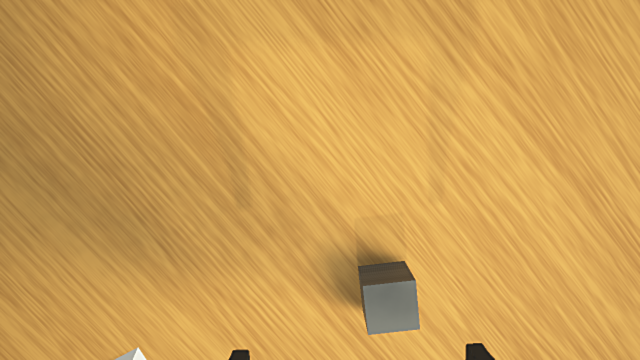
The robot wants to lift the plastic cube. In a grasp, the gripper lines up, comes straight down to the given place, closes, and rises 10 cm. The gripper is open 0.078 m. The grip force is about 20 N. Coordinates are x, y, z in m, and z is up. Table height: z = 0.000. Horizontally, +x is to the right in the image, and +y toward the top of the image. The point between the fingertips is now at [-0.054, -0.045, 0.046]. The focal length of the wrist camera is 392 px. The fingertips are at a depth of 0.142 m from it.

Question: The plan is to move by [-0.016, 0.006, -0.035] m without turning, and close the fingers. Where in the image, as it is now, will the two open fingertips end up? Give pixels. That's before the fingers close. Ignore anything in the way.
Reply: [229, 298] and [402, 293]

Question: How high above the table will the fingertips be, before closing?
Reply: 0.010 m

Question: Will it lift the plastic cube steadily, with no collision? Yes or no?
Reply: No

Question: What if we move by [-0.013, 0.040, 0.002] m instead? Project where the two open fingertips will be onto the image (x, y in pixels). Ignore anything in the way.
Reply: [206, 254] and [434, 247]
